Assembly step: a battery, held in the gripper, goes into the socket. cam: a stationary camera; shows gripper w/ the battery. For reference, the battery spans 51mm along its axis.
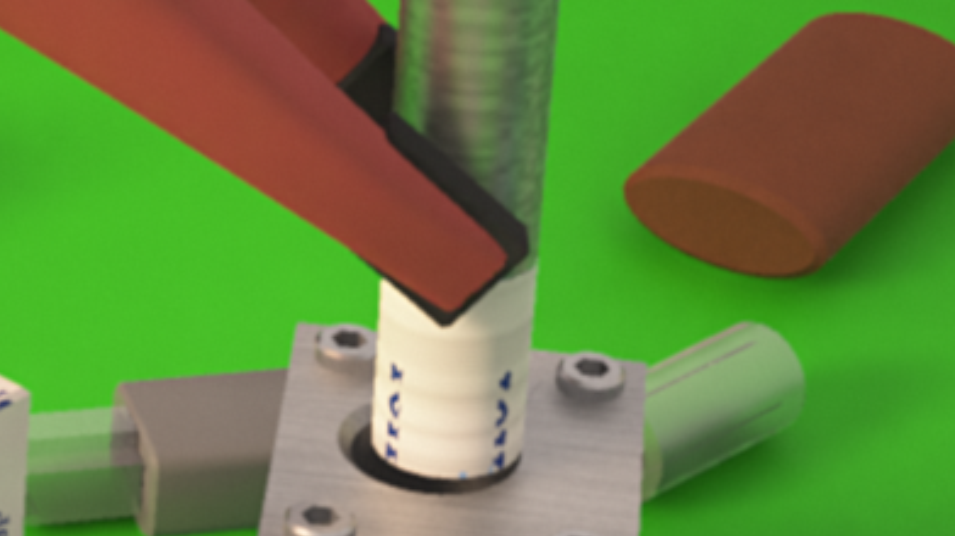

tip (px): (446, 444)
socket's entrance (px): (429, 444)
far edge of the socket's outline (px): (434, 403)
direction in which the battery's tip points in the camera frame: [-0.01, 0.85, 0.53]
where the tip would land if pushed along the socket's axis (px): (446, 449)
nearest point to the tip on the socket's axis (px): (430, 439)

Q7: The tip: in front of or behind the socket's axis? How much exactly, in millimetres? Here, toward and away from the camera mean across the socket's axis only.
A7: in front, 0.5 mm

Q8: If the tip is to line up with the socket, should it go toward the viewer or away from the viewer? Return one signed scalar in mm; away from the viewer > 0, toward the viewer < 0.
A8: 0.5

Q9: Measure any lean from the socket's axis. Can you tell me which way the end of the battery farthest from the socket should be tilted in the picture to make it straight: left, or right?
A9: Right

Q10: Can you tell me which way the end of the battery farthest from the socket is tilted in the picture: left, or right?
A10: Left

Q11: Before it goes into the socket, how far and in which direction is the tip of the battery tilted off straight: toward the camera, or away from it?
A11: 3.0° toward the camera

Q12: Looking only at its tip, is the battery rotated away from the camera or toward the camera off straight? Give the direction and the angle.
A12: Toward the camera, 3.0°
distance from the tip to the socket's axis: 1.7 mm
